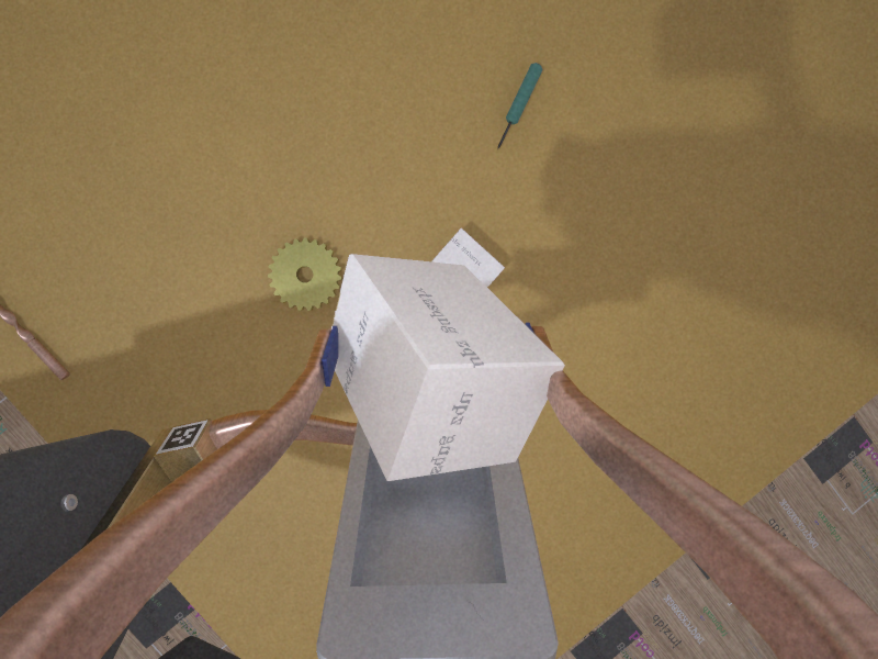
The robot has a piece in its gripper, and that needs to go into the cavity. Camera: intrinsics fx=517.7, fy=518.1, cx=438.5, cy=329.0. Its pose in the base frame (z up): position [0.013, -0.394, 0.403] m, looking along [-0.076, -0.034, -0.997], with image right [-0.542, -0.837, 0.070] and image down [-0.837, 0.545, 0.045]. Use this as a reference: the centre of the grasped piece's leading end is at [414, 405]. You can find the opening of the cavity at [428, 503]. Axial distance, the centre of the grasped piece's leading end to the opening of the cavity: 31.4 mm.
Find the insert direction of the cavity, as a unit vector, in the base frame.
[-0.77, 0.45, -0.45]
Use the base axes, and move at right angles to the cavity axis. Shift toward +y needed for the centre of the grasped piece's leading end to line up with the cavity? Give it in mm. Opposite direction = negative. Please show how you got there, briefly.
Move to the right ≈ 2.7 mm, along [-0.52, -0.85, 0.03]
Move away from the viewer ≈ -1.8 mm, along [0.37, -0.25, -0.89]
y: 2.7 × -0.85 + -1.8 × -0.25 = -1.8 mm
Answer: -1.8
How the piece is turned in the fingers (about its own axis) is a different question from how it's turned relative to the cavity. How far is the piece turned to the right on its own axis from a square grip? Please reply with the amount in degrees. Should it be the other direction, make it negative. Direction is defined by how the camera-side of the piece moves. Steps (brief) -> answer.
Across its leading end, its midline runs from [354, 409] to [467, 401]
Square in the fingers, that would run from [351, 390] to [475, 419]
So it's rolled about 26° to the right
Answer: 26
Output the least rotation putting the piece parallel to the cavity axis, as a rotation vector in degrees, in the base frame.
[-6, 5, 16]
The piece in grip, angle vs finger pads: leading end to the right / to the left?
left
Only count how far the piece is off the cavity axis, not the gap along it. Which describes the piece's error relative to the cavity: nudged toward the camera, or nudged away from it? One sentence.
It's nudged away from the camera.
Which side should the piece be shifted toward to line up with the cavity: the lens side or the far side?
the lens side
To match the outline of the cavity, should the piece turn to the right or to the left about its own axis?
left
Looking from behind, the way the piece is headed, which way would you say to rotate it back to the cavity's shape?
Clockwise.
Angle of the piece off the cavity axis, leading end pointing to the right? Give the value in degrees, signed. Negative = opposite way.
-18
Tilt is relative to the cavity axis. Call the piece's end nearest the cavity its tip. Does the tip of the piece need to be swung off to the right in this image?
Yes.
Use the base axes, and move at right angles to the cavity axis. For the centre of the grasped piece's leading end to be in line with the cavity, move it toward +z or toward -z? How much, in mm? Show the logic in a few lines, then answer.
Move to the right ≈ 2.7 mm, along [-0.52, -0.85, 0.03]
Move away from the viewer ≈ -1.8 mm, along [0.37, -0.25, -0.89]
z: 2.7 × 0.03 + -1.8 × -0.89 = 1.7 mm
Answer: +z, 1.7 mm
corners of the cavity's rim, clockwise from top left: [370, 444], [486, 442], [506, 583], [350, 586]
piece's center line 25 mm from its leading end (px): [446, 316]
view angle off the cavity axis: 42 degrees
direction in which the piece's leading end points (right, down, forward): [-0.30, 0.84, 0.46]
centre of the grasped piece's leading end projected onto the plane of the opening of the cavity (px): [417, 499]
